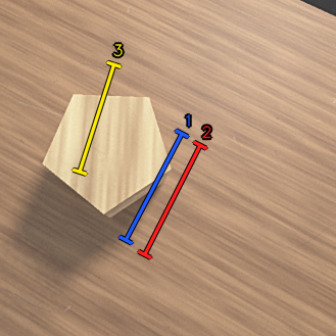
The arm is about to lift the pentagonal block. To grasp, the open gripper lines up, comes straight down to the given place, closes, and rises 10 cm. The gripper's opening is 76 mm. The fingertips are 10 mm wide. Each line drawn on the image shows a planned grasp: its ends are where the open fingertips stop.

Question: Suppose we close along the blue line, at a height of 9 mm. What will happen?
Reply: It slips out as the fingers close.
